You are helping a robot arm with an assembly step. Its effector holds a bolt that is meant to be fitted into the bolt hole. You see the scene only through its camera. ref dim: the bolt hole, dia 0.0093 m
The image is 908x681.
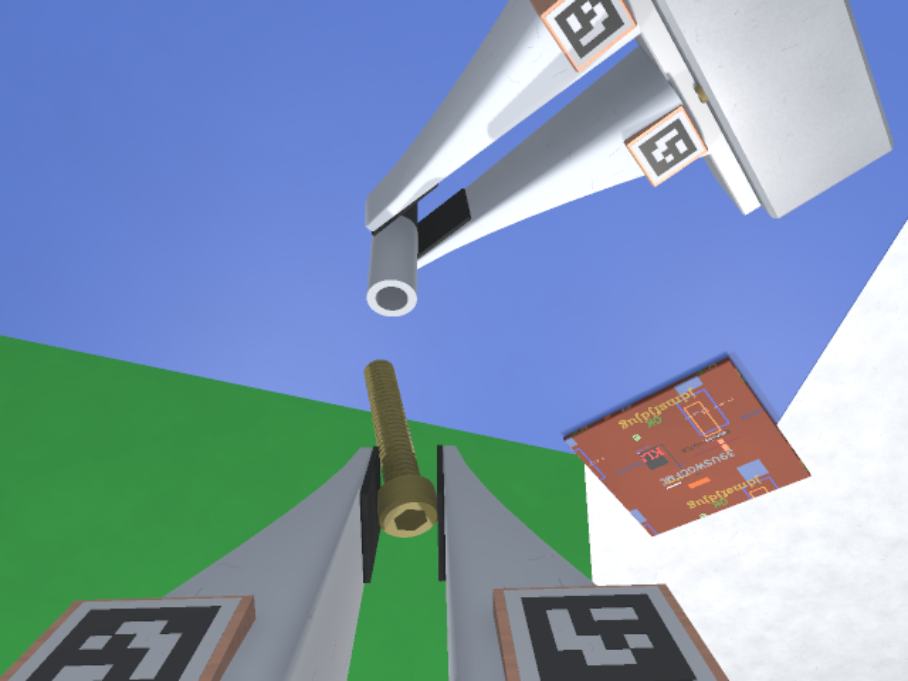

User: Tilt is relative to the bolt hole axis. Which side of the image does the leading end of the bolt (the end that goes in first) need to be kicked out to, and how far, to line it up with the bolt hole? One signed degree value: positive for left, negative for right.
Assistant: -10°
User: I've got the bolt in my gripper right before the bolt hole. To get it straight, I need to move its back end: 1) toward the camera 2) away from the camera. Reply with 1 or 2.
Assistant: 2
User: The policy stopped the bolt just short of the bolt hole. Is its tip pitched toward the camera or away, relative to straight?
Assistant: Its tip is pitched away from the camera.
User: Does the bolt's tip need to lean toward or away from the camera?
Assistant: It needs to lean toward the camera.
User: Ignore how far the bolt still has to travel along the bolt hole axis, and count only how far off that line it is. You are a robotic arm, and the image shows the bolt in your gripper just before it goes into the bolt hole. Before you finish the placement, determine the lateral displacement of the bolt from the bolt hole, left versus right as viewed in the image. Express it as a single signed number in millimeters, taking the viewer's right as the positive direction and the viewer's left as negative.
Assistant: -2.4 mm
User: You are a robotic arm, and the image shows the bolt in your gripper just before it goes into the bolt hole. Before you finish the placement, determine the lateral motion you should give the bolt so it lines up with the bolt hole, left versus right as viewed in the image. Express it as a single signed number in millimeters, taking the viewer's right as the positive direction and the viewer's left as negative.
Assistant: +2.4 mm
